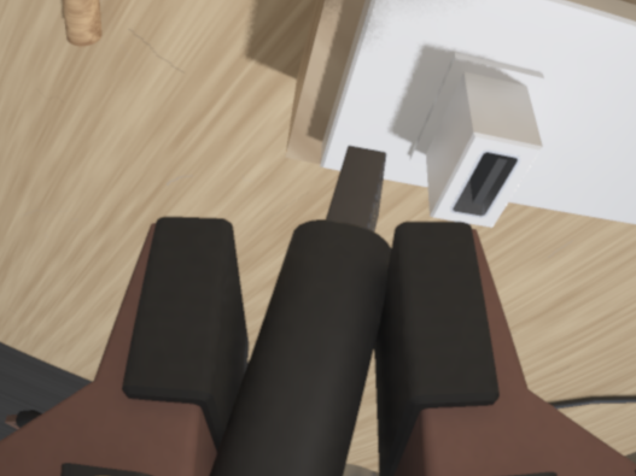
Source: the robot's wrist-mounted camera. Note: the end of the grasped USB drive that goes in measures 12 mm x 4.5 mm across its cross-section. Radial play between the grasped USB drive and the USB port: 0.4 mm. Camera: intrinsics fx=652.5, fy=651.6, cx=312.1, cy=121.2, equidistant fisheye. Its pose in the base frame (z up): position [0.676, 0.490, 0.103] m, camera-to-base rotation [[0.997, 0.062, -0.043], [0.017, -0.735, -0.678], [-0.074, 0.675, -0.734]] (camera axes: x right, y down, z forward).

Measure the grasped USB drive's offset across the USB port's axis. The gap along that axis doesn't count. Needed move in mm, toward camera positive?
-11.9 mm
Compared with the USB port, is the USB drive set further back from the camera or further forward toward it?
Further forward
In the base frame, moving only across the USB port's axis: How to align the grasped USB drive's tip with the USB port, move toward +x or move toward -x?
+x
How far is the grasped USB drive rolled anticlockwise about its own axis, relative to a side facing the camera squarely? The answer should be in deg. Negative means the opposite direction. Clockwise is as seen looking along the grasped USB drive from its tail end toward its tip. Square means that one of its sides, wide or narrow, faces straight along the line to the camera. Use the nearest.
6
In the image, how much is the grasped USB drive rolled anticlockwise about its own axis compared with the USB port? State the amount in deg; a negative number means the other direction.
11
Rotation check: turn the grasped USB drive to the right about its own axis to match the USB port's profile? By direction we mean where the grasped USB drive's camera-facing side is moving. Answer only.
Yes
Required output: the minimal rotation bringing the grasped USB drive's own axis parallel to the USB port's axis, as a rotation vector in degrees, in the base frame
[-2, 10, 0]
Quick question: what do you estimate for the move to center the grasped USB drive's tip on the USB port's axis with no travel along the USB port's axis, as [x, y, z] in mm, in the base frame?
[17.2, -8.8, 0.0]
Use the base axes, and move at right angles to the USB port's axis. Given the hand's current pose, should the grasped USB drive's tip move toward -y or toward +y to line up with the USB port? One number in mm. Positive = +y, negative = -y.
-8.8
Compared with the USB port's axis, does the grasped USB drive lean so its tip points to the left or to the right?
Right
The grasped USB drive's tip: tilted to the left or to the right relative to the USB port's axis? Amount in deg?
10° right
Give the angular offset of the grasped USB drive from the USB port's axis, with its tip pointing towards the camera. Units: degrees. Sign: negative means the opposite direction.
0
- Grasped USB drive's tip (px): (364, 181)
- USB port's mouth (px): (484, 185)
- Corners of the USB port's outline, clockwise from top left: (484, 150), (519, 157), (484, 216), (451, 210)
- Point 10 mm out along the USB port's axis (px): (492, 243)
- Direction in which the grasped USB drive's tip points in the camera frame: [0.25, -0.68, 0.69]
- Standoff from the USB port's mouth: 8.5 mm
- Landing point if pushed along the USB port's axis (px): (365, 132)
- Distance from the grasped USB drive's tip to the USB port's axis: 19.4 mm
